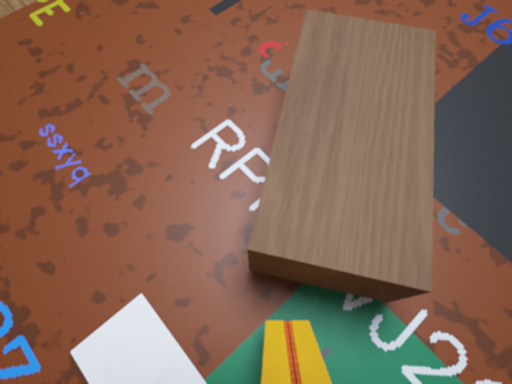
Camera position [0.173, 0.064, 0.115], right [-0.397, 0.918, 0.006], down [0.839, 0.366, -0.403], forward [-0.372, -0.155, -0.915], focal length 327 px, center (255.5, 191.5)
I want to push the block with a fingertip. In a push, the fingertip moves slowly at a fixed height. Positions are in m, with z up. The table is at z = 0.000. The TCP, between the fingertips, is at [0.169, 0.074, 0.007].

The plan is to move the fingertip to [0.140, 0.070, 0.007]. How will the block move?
It slides along with almost no turn.
